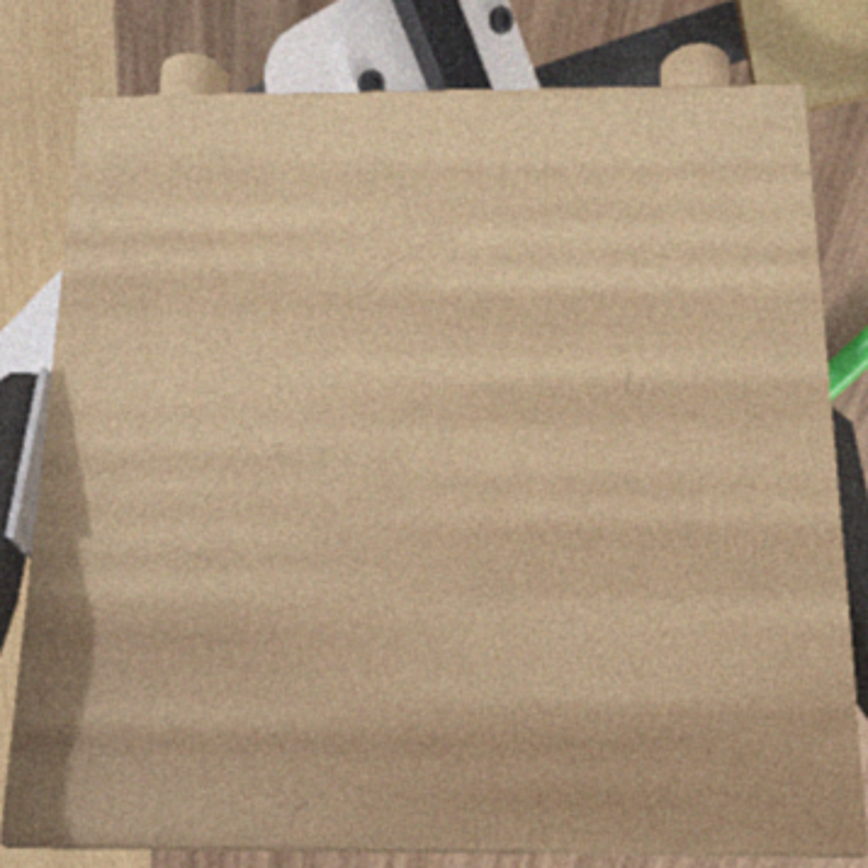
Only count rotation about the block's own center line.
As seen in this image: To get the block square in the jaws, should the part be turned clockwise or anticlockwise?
clockwise
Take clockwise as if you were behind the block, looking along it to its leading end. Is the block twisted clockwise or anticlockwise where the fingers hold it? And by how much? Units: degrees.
anticlockwise, 8.6°
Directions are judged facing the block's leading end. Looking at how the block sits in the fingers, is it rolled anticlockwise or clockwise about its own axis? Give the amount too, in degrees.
clockwise, 8.6°
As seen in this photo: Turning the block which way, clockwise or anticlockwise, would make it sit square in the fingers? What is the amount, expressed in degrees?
clockwise, 8.6°
